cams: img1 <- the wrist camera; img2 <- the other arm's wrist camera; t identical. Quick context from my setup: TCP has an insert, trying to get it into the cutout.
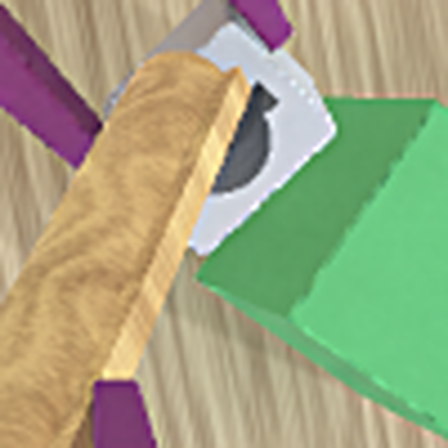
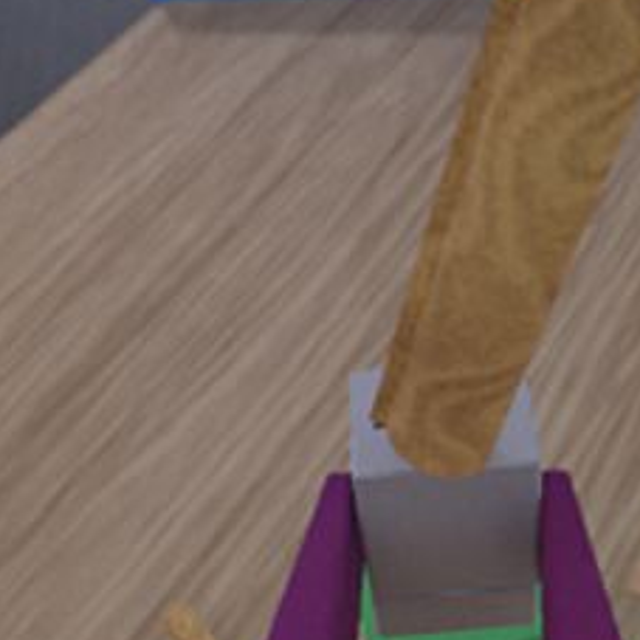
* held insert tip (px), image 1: (180, 101)
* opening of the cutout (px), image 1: (216, 141)
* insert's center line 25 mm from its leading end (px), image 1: (135, 192)
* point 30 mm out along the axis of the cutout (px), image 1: (228, 201)
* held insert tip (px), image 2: (439, 437)
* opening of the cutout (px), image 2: (442, 413)
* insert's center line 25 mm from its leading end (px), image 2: (501, 270)
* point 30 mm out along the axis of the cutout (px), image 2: (429, 211)
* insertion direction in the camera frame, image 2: [0.02, 0.68, 0.73]
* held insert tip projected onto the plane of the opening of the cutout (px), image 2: (440, 454)
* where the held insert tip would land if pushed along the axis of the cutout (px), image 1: (180, 97)
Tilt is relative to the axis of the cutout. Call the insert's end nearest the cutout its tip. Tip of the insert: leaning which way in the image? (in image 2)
Left
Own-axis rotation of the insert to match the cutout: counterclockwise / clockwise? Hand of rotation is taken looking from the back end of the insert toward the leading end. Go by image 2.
counterclockwise
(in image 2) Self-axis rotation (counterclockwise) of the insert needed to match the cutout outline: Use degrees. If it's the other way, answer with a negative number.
20
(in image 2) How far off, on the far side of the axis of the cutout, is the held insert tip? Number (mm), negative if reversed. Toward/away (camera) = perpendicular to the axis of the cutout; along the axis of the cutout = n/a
-6.9
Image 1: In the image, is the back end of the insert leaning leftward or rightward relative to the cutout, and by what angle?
Leftward, 12°
